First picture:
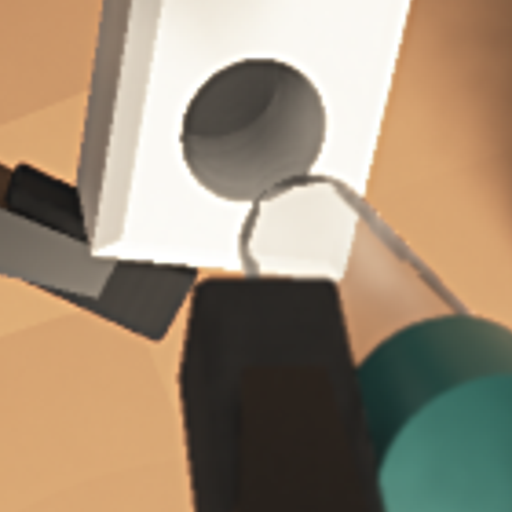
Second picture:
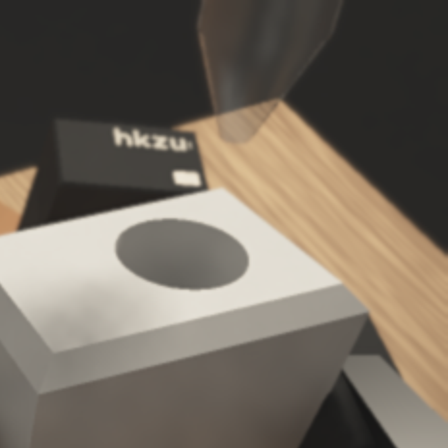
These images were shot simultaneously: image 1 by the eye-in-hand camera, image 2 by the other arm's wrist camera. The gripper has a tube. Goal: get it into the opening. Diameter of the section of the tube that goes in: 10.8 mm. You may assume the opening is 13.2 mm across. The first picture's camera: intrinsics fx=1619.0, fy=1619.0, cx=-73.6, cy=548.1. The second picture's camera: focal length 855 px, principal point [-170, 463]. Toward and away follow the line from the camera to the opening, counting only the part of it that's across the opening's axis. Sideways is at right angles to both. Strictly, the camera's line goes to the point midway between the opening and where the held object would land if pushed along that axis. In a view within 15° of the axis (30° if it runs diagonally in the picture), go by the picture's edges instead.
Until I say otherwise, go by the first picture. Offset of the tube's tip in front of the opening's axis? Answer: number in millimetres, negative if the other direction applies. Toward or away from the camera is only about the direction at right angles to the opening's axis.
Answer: -2.6
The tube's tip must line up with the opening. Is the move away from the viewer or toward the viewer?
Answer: toward
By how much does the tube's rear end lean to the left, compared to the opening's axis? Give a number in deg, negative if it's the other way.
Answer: -3
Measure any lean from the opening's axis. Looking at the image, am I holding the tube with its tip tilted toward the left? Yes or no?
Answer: Yes
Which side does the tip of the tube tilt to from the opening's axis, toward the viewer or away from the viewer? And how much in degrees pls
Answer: 2° toward
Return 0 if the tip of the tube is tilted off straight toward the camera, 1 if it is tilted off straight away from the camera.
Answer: 0
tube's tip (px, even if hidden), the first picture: [275, 203]
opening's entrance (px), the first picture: [253, 132]
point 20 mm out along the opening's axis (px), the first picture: [295, 198]
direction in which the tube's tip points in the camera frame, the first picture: [-0.05, -0.49, 0.87]
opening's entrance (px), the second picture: [180, 252]
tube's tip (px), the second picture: [235, 137]
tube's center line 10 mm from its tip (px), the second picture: [264, 23]
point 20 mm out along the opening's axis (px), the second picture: [238, 51]
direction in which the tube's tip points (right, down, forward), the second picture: [0.07, 0.72, 0.69]
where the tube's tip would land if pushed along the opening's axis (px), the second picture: [203, 243]
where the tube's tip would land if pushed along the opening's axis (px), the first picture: [253, 165]
